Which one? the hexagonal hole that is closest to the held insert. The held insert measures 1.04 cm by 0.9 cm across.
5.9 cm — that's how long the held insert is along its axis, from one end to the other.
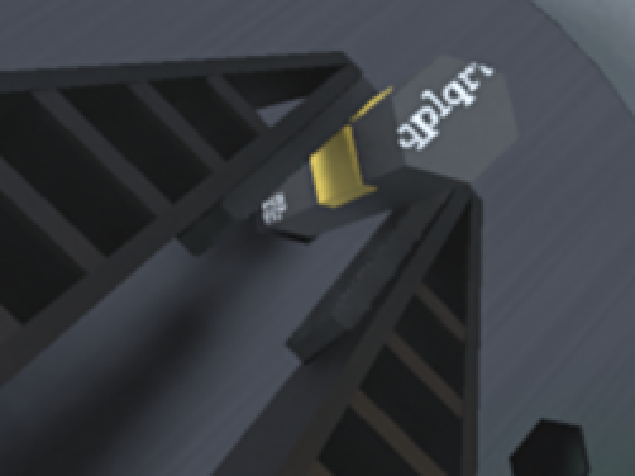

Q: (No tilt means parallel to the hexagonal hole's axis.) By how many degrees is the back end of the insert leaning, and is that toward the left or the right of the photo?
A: 2°, toward the left.
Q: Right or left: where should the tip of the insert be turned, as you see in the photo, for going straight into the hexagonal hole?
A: left
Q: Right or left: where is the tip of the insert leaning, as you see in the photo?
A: right
